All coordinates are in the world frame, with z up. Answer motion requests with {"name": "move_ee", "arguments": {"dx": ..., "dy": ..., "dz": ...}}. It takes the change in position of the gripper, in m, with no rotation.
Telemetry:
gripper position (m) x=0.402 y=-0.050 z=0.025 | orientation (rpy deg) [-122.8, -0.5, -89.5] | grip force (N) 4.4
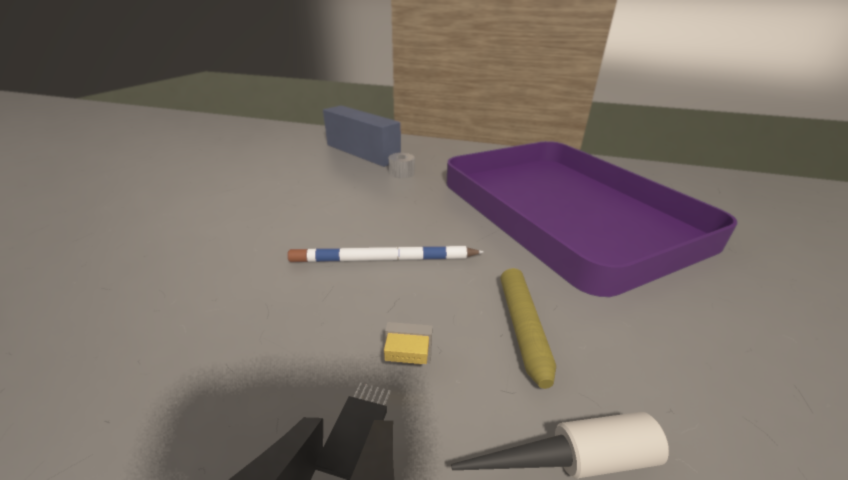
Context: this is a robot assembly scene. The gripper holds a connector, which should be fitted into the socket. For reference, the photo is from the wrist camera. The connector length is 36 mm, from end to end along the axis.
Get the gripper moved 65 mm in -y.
{"name": "move_ee", "arguments": {"dx": 0.000, "dy": -0.065, "dz": 0.000}}
